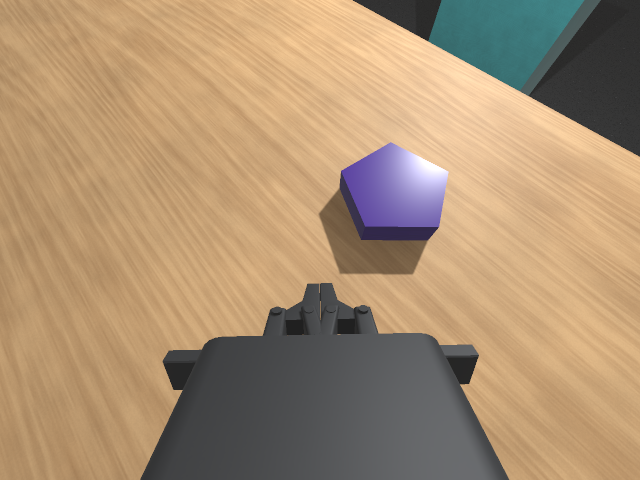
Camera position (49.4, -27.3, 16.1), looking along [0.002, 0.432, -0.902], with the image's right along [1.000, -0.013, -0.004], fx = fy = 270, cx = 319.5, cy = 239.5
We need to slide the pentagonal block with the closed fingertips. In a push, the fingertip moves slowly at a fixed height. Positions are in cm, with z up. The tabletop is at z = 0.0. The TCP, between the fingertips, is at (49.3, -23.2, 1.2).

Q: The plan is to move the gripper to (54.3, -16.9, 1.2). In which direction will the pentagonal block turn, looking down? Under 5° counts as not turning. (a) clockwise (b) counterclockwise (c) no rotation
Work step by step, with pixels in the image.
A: The push goes from (319, 290) to (393, 195).
In the image, it goes mostly up.
The center of mass is at (393, 193).
The push's line passes through the center of mass.
Pushing up, through the center of mass, slides it with almost no turn.
Answer: c
